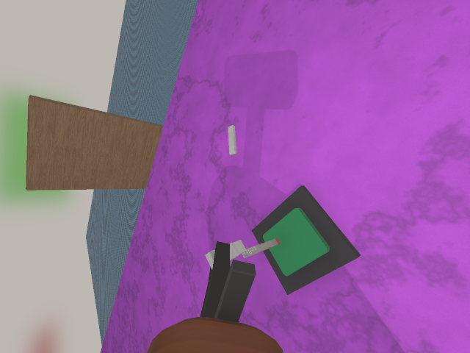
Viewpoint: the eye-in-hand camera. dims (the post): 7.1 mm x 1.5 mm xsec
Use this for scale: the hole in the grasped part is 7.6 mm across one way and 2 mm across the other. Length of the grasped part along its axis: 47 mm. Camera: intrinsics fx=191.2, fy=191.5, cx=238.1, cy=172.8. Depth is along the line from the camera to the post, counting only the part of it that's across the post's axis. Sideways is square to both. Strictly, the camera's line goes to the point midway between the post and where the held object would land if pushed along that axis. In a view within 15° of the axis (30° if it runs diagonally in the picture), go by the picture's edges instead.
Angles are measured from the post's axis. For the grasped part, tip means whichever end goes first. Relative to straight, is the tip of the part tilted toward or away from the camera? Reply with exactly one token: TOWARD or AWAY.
AWAY

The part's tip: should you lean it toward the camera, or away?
toward

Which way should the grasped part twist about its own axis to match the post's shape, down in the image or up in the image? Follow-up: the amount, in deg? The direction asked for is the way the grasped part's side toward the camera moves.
Unclear from this view: probably between 10° up and 19° down. I'd look again from closer, or from another side.

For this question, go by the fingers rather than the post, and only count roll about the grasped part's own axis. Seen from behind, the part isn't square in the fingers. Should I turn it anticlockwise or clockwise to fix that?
anticlockwise

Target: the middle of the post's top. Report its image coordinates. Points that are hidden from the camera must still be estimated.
(242,254)

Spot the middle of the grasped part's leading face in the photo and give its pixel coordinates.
(241,246)

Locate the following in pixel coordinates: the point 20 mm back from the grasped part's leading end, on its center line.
(230,251)

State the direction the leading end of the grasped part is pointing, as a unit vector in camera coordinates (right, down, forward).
[0.50, 0.10, 0.86]

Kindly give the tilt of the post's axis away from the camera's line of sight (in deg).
46

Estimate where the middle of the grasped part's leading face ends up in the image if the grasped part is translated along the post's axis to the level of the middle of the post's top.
(242,245)
